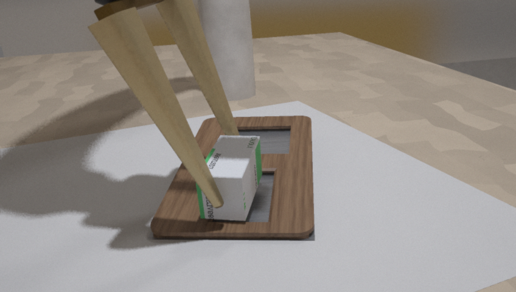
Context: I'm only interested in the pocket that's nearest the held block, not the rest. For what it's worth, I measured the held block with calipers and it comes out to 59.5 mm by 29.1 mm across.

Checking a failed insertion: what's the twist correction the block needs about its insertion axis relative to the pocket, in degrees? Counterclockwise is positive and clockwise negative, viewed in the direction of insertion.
5.2°
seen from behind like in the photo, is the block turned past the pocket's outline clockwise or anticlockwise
clockwise
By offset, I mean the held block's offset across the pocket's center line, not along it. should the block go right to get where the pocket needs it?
yes
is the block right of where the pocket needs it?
no
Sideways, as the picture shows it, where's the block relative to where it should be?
Too far left
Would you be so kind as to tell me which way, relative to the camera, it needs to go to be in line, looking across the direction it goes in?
Away from the camera
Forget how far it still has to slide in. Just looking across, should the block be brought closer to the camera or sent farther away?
farther away
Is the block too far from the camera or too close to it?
Too close to the camera, by 5.6 mm.
